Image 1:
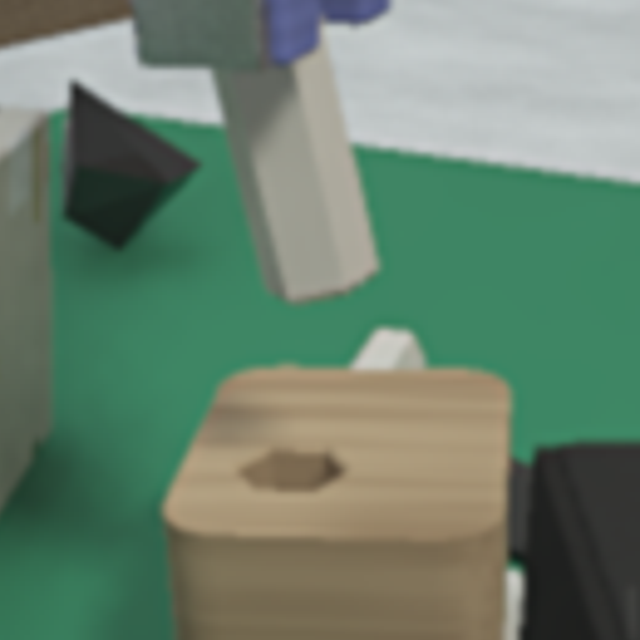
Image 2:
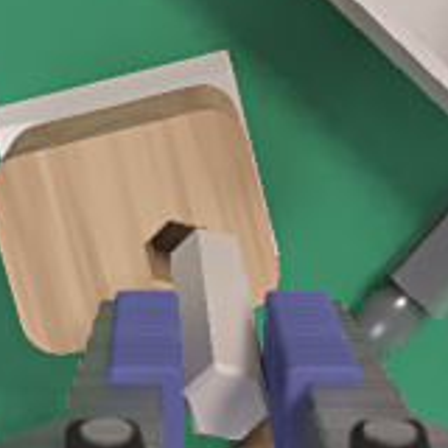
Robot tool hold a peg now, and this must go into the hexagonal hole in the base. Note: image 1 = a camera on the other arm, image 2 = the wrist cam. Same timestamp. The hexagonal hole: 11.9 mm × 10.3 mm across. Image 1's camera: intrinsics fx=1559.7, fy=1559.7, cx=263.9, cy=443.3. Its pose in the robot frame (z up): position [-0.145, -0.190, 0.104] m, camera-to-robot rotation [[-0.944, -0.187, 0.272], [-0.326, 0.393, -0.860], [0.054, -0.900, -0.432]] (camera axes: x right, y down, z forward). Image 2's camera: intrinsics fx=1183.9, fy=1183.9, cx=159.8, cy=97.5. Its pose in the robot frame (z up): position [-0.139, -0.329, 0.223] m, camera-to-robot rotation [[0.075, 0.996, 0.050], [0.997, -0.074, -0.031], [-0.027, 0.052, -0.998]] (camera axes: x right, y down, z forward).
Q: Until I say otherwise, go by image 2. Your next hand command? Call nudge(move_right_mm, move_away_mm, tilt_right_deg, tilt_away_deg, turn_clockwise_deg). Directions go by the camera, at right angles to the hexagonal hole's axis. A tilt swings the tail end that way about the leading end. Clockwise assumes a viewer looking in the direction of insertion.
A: nudge(-4.4, 5.7, -1, -11, 2)
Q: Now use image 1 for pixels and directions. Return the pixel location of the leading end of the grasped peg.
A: [323, 286]
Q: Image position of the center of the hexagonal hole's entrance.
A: [291, 467]
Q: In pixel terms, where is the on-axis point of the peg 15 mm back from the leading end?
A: [287, 137]
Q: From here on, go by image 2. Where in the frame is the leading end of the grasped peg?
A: [207, 259]
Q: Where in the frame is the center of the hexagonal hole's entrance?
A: [178, 255]
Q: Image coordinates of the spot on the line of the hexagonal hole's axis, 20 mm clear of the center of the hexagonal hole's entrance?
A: [180, 294]
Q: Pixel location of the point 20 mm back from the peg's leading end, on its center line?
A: [217, 331]
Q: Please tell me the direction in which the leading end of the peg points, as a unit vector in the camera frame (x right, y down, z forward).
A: [-0.03, -0.34, 0.94]
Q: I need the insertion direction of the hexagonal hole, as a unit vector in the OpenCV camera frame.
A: [0.00, -0.16, 0.99]
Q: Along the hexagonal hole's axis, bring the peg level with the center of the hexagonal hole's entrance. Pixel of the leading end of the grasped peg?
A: [202, 219]
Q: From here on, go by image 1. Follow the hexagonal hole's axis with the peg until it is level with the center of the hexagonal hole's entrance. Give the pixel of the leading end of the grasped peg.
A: [331, 490]
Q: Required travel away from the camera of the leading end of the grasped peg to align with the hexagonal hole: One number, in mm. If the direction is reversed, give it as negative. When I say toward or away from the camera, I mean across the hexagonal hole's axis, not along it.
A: 5.9
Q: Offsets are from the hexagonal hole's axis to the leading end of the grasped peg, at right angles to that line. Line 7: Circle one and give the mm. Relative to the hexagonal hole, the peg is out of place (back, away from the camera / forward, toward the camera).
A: Forward, toward the camera, 5.9 mm
